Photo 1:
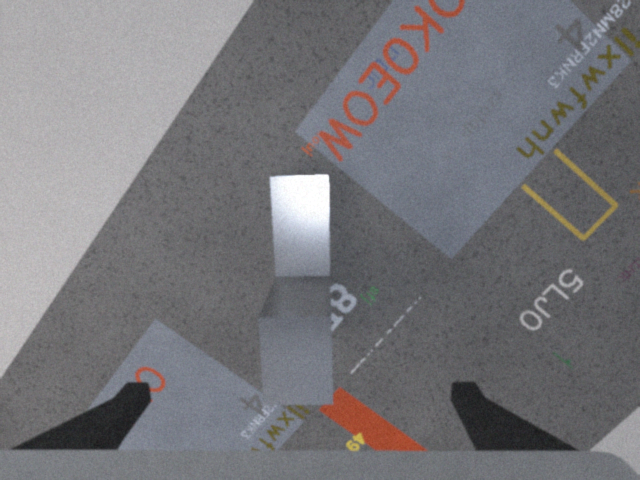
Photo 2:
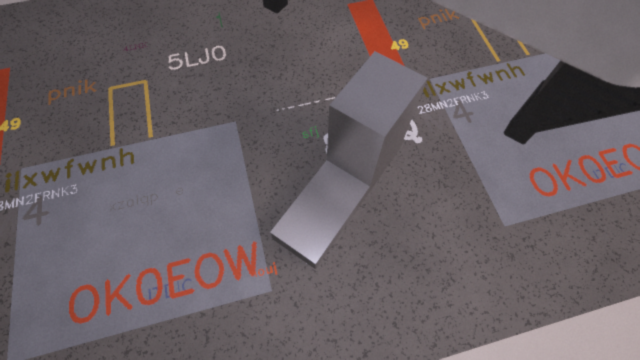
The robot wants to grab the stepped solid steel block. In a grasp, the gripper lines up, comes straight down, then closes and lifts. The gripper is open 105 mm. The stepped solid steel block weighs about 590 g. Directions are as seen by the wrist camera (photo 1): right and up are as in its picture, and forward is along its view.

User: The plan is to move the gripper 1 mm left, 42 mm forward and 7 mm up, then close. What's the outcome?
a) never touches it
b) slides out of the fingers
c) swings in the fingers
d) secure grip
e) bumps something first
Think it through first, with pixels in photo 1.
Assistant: Open fingertips: (189, 340) and (415, 339)
Their height above the table: 29 mm
Way in: clear.
The fingers overlap it by 31 mm from their tips.
Width at the pads: 26 mm
Once gripped, the pads press on it head-on.
Weight: about 590 g
Center of mass: (301, 304), 16 mm horizontally from the middle of where it's gripped
The pads can hold that.
Answer: d

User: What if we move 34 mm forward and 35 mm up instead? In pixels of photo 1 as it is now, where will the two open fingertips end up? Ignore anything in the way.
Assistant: (185, 282) and (423, 280)

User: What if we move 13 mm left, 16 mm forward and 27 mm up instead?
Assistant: (136, 308) and (402, 306)

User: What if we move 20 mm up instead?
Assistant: (151, 334) and (450, 333)
